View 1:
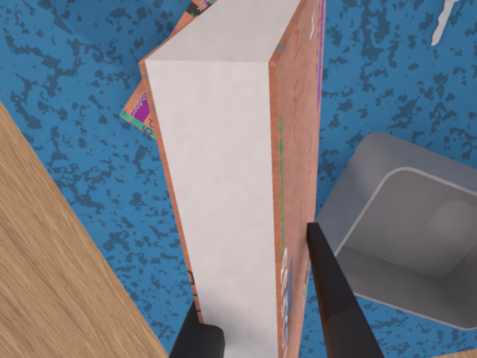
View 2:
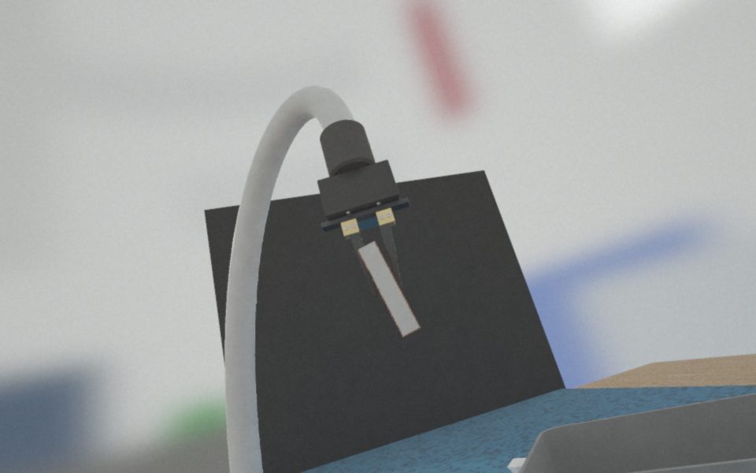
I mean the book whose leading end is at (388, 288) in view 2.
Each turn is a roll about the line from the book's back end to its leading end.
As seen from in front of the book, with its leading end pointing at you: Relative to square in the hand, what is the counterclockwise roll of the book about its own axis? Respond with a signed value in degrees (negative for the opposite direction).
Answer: 11
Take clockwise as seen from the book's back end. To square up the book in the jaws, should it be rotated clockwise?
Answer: no
